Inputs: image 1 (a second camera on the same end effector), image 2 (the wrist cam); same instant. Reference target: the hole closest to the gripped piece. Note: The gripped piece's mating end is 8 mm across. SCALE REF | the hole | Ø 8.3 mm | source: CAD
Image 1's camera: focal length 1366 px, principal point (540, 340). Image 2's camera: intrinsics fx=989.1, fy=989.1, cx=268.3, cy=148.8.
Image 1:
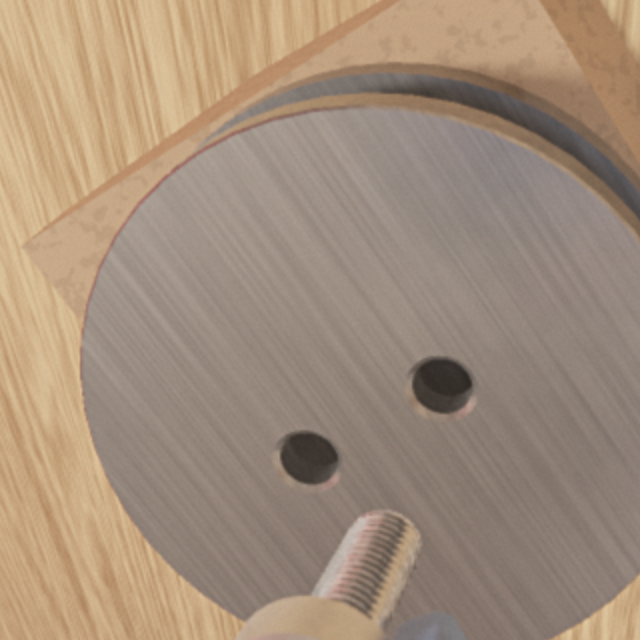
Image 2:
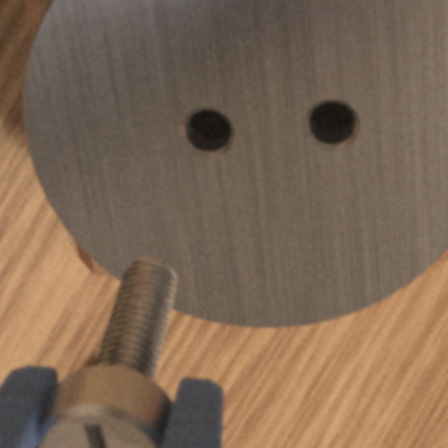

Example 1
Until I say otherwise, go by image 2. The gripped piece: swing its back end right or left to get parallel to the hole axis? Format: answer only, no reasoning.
left
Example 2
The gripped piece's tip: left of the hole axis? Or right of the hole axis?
left
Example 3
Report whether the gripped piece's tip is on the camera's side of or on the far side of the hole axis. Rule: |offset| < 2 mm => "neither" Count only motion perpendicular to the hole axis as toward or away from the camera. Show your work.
Image 2: leading end at (151, 277), hole at (207, 133)
Image 1: leading end at (385, 542), hole at (441, 389)
Let g be the gap along the axis, d the offset away from image 2's camera, and s the offset to the right in image 2
s ≈ -1.3 mm
In image 2 it looks 22.2 mm out along the axis: 0.43 g + 0.9 d + 0.01 s = 22.2
In image 1 it looks 17.0 mm out along the axis: 0.46 g - 0.79 d + 0.39 s = 17.0
Solving: g = 44.2 mm, d = 3.6 mm
=> far side
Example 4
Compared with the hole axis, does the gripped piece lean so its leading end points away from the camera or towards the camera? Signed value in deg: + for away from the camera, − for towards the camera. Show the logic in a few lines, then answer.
If it were straight, the gripped piece would be seen about 35° from end-on
It's seen about 41° from end-on
Its back end leans 41 - 35 = 6° away from the camera, so its leading end points towards the camera
=> -6
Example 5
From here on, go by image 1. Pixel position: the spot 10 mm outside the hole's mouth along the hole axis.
(430, 423)
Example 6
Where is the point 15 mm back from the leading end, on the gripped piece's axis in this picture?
(348, 614)
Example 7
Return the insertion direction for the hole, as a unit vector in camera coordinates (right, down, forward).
[0.08, -0.41, 0.91]
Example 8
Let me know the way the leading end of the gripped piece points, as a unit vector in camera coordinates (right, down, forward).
[0.13, -0.31, 0.94]
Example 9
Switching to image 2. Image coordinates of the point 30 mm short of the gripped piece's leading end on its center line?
(105, 440)
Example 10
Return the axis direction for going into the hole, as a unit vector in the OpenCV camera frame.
[0.08, -0.43, 0.90]
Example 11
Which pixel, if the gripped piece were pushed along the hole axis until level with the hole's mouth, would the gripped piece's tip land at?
(195, 147)
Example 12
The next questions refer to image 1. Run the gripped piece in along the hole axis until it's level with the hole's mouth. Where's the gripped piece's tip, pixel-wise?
(446, 364)
